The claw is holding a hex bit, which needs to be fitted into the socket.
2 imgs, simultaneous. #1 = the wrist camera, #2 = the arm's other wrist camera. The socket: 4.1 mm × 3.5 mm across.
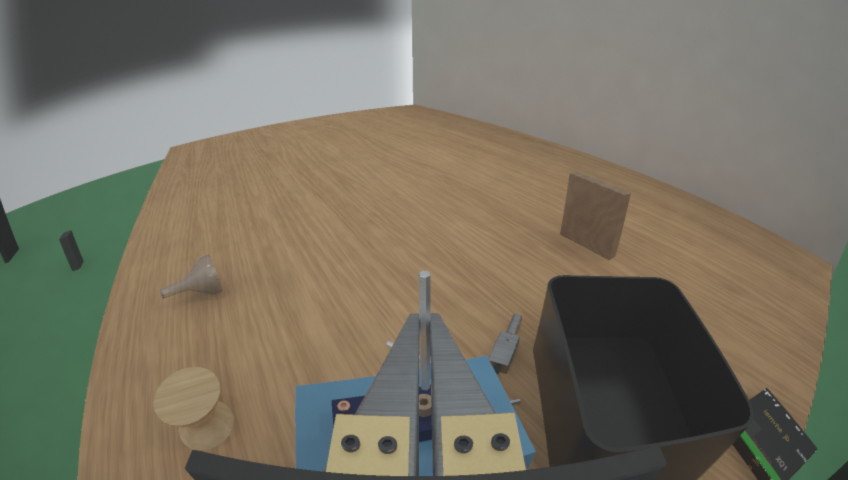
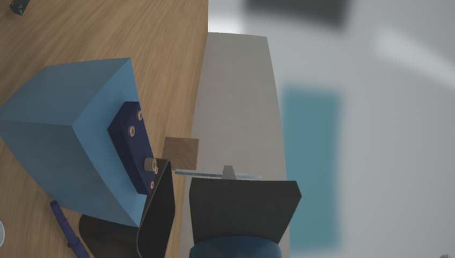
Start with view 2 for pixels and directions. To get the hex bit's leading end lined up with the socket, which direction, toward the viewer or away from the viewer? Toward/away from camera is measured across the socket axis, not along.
away
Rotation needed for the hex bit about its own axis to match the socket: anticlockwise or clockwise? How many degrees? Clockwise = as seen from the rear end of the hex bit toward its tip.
Can't tell exactly from this view: somewhere between 13.0 degrees clockwise and 16.0 degrees anticlockwise. I'd look again from closer, or from another side.
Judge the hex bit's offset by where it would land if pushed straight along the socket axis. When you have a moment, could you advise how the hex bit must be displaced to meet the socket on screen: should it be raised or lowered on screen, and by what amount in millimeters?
Raised, 2.9 mm
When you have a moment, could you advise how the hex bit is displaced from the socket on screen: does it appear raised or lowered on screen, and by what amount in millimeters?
Lowered, 2.9 mm
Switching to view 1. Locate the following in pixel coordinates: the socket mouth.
(423, 401)
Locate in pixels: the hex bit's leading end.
(425, 387)
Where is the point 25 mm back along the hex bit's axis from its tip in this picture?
(424, 341)
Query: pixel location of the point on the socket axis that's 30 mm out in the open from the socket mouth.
(423, 352)
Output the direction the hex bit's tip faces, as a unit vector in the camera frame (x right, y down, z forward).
[0.01, 0.88, 0.48]
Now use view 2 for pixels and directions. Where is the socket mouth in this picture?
(154, 164)
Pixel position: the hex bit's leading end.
(175, 171)
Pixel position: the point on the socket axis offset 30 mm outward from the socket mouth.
(200, 168)
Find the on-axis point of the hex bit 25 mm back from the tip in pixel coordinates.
(215, 174)
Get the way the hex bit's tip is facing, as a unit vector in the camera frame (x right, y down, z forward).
[-1.00, -0.06, -0.04]
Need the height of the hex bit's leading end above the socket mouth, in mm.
14.4 mm
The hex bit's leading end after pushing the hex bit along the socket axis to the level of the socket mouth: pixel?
(153, 169)
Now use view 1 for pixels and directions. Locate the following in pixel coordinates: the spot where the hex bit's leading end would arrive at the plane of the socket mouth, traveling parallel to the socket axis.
(425, 408)
